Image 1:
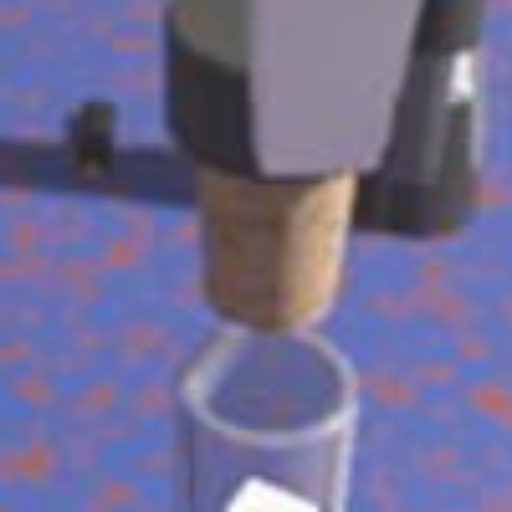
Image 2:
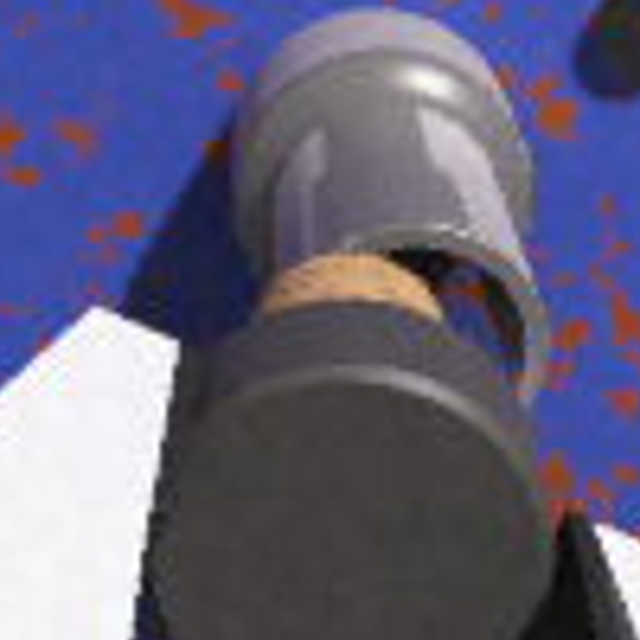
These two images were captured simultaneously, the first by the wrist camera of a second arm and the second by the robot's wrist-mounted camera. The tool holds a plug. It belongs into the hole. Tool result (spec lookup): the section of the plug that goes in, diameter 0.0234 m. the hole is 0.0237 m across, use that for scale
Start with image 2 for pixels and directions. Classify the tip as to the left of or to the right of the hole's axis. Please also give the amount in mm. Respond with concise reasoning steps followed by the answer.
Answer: Tip at [347, 349], hole at [415, 352]
Gap along the axis ≈ 10.3 mm
Pushed straight in, it lands at [342, 311]
Its miss has a component of 64.8 px left
Scale that way ≈ 9.5 px/mm
Offset = 64.8 / 9.5 = 6.8 mm
Final answer: 6.8 mm left

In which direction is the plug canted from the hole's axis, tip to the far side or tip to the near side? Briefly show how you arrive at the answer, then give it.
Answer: Tip at [347, 349]
30 mm back along its center line: [346, 474]
If it were straight, that would be at [363, 482]
The difference has a component of 10.6 px to the near side
At about 10.42 px/mm, that's 10.6 / 10.42 = 1.0 mm
Its back end leans asin(1.0 / 30) = 2° that way, so its tip points to the far side
Final answer: Far side

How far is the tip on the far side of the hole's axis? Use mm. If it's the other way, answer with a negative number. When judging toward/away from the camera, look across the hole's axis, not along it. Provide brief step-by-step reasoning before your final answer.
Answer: Image 2: tip at [347, 349], hole at [415, 352]
Image 1: tip at [268, 292], hole at [267, 380]
Let g be the gap along the axis, d the offset away from image 2's camera, and s the offset to the right in image 2
s ≈ -6.8 mm
In image 2 it looks -1.8 mm out along the axis: 0.39 g + 0.92 d + 0.04 s = -1.8
In image 1 it looks 13.7 mm out along the axis: 0.73 g - 0.5 d - 0.47 s = 13.7
Solving: g = 10.3 mm, d = -6.0 mm
Final answer: -6.0

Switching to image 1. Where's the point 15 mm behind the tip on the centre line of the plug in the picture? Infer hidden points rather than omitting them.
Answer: [272, 212]

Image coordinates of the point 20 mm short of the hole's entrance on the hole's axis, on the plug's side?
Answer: [274, 282]

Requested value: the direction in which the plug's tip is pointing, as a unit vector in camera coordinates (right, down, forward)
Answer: [-0.08, 0.71, 0.70]

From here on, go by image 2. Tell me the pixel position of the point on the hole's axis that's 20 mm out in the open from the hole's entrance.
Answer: [431, 432]

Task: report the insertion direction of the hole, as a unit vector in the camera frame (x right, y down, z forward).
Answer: [-0.05, -0.41, 0.91]

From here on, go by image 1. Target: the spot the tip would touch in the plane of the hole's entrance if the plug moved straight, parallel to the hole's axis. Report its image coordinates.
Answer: [264, 341]
